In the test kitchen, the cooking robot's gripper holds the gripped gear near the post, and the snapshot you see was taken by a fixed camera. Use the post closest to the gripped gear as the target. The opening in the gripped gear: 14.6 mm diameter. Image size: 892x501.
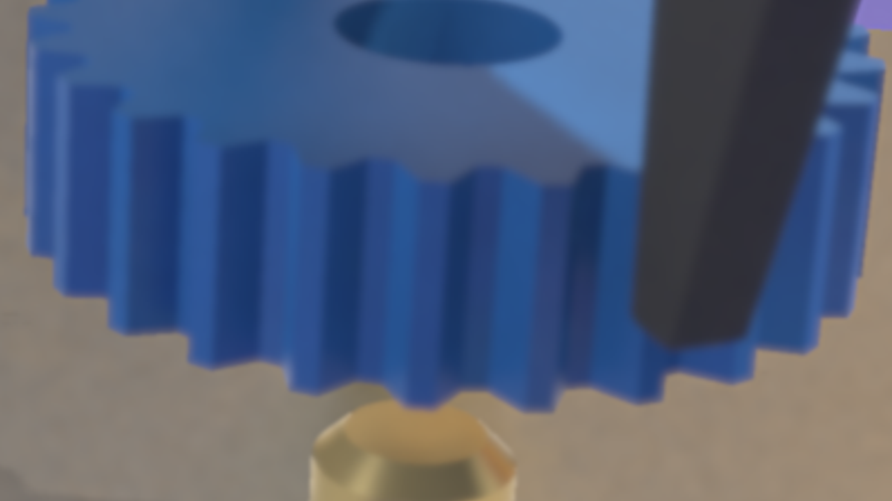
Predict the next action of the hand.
It's lined up and straight, so push it straight on.
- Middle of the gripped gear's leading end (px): [434, 230]
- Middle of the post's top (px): [415, 431]
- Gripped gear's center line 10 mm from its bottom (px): [443, 87]
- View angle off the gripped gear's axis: 68°
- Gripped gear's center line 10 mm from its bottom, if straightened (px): [443, 87]
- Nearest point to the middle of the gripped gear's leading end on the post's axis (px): [428, 229]
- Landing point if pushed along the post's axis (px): [422, 432]
